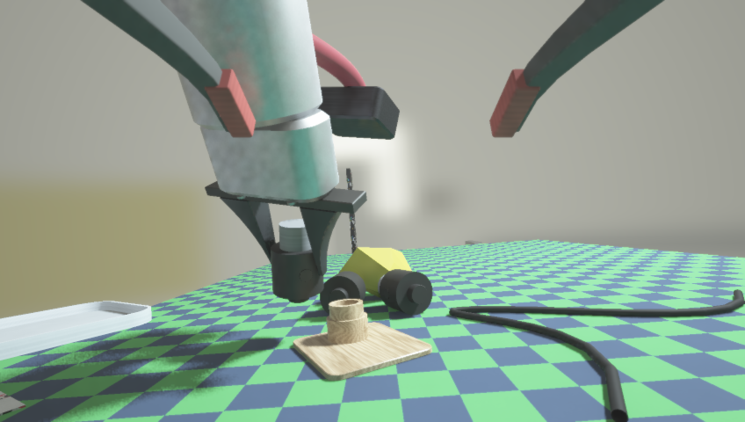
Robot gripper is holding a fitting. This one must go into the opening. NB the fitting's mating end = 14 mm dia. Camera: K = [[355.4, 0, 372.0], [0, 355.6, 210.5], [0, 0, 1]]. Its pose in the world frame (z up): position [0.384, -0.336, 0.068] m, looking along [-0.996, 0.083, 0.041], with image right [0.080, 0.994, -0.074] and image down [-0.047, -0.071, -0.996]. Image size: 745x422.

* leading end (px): (298, 298)
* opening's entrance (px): (345, 302)
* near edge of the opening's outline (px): (347, 305)
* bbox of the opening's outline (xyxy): [333, 299, 358, 305]
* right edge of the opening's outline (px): (358, 301)
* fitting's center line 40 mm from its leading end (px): (297, 238)
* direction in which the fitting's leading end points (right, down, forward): [-0.02, 0.98, 0.22]
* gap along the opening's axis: 2.0 mm
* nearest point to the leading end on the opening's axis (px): (345, 299)
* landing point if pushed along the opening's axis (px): (299, 301)
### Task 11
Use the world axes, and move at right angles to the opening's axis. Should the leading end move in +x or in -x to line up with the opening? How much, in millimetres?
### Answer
Can't tell exactly from this view: probably between 8.0 mm +x and 21.0 mm +x. I'd look again from closer, or from another side.
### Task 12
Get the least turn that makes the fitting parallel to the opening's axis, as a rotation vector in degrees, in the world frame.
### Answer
[4, -15, 0]
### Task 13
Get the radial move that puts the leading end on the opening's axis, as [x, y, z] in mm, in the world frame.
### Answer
[16.4, 29.9, 0.0]
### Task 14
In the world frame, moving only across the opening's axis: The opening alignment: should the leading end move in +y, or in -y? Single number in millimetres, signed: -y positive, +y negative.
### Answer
-29.9
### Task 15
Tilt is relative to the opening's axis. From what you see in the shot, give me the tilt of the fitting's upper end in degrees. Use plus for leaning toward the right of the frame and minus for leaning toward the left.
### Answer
2.8°
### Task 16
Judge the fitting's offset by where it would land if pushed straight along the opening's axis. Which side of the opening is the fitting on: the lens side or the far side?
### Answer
the far side
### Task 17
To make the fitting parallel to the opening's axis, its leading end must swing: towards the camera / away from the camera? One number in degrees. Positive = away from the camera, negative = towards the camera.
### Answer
-15.7
